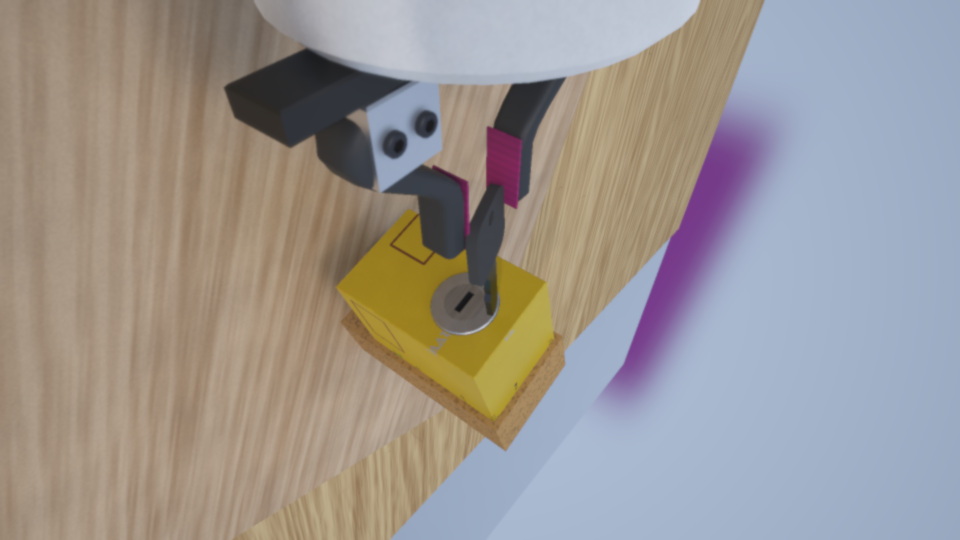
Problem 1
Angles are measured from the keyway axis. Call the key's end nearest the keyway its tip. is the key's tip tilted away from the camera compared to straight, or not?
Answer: no

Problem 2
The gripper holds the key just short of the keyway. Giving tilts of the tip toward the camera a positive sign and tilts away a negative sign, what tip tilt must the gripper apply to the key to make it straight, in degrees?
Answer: -6°

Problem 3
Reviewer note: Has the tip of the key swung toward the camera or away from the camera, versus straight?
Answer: The tip has swung 6° toward the camera.

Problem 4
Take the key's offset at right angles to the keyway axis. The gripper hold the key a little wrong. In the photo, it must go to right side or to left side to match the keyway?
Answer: Left side

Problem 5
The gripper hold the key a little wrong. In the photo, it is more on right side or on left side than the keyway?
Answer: Right side

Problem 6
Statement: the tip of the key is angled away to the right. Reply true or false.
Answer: false

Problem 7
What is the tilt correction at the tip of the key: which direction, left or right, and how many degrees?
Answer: Right, 9°

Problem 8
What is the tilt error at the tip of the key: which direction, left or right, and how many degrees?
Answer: Left, 9°

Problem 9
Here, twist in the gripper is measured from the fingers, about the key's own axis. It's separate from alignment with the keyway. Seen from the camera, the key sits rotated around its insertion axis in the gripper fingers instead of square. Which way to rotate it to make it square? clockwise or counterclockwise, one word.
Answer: clockwise

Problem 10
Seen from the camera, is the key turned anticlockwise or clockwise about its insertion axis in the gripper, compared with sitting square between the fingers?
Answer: Anticlockwise

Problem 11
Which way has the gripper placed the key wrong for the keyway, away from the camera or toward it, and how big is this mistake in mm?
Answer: Toward the camera, 9.1 mm.

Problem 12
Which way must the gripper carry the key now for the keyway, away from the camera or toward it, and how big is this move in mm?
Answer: Away from the camera, 9.1 mm.

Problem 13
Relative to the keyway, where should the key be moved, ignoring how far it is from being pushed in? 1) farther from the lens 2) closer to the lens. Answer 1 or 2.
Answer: 1

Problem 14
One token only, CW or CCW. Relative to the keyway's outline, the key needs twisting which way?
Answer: CW
